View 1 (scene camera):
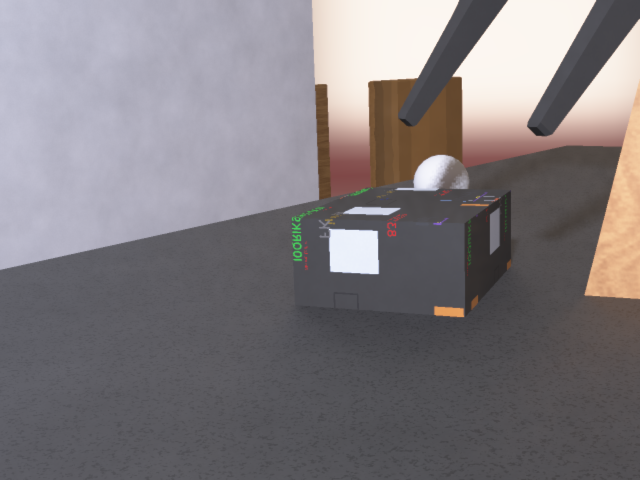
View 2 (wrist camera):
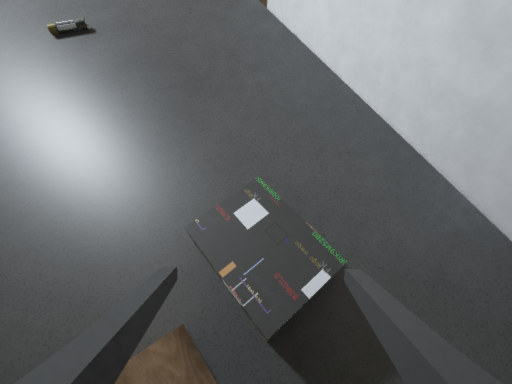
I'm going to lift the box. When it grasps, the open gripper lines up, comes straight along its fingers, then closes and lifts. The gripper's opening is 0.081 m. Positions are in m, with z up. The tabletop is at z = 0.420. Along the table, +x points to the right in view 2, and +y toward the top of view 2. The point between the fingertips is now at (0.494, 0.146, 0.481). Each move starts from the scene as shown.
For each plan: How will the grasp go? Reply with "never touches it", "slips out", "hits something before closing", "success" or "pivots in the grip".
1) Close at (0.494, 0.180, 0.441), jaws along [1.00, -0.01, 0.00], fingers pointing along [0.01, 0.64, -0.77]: hits something before closing
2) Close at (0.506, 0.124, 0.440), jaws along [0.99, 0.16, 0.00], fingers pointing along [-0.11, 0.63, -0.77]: slips out
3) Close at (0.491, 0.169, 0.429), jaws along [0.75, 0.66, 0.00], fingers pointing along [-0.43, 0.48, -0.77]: success
